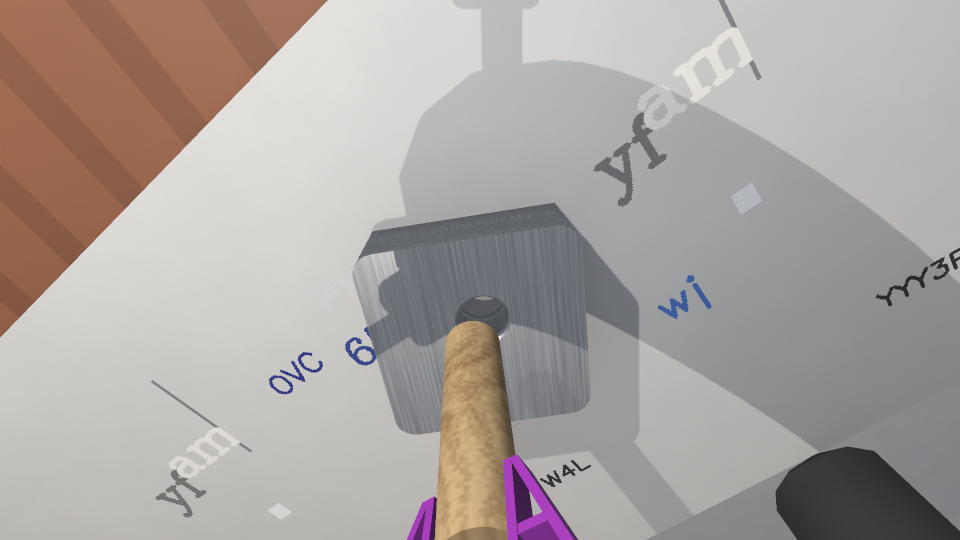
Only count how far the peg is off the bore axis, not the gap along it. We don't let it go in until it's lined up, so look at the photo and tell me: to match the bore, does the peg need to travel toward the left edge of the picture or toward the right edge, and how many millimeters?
Toward the right edge, 5 mm
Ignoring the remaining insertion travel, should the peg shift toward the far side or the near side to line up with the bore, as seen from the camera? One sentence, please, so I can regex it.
It should shift toward the far side.
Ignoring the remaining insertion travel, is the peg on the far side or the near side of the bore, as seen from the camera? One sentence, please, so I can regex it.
It is on the near side.
